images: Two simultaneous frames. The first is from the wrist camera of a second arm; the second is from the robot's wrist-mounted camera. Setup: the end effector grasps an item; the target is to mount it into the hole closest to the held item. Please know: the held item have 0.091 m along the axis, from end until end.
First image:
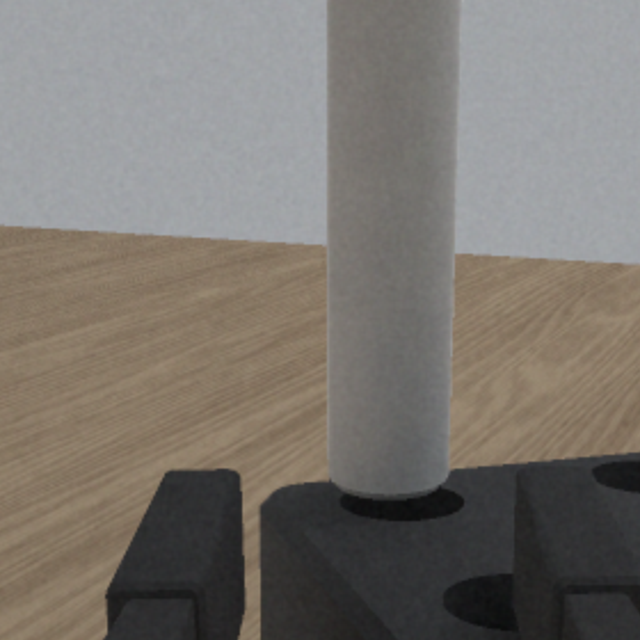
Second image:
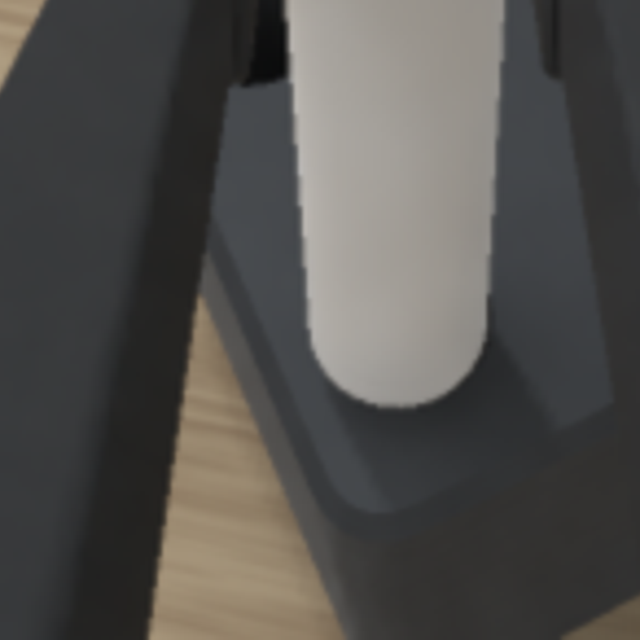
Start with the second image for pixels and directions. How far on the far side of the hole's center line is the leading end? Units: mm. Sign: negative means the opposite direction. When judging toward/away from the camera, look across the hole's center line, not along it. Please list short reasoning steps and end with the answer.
The second image: leading end at (398, 325), hole at (403, 319)
The first image: leading end at (387, 479), hole at (401, 501)
Let g be the gap along the axis, d the offset away from the second image's camera, and s the offset to the right in the second image
s ≈ -0.5 mm
In the second image it looks -0.4 mm out along the axis: 0.44 g + 0.9 d = -0.4
In the first image it looks 2.7 mm out along the axis: 0.95 g + 0.02 d - 0.3 s = 2.7
Solving: g = 2.7 mm, d = -1.8 mm
Answer: -1.8
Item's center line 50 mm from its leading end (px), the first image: (393, 63)
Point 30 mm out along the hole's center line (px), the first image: (404, 260)
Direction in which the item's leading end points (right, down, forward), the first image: [-0.02, 0.95, 0.33]
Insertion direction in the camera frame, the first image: [-0.02, 0.97, 0.26]
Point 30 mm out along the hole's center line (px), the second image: (375, 142)
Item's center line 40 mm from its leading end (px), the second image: (396, 68)
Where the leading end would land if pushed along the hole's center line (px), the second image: (400, 339)
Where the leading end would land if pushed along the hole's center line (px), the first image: (387, 500)
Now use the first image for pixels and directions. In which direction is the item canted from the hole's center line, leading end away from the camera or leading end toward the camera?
Away
